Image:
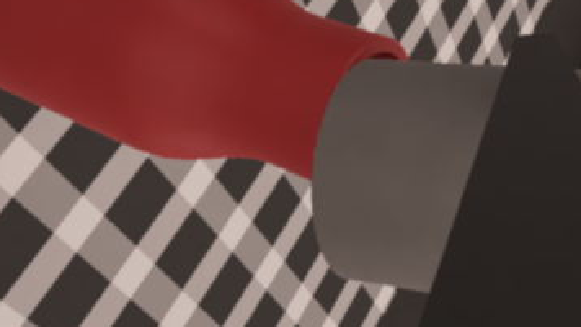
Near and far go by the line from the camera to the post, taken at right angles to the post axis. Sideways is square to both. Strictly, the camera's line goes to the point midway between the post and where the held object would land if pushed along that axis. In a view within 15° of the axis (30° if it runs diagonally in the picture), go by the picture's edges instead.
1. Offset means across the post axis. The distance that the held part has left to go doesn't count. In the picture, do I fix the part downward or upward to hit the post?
Fix it upward in the picture.

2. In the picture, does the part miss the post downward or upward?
It misses downward in the picture.

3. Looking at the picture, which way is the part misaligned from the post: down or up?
Down

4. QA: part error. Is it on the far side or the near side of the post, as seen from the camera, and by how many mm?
Near side, 2.8 mm

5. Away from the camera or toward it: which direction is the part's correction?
Away from the camera.

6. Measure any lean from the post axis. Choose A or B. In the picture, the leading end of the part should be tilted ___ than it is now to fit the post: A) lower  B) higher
B

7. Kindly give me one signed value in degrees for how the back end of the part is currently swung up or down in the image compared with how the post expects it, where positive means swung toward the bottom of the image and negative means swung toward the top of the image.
-13°

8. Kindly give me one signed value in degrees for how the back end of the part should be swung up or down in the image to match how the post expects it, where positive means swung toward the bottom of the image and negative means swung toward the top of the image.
+13°

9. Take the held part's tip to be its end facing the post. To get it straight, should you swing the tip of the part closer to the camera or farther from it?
farther
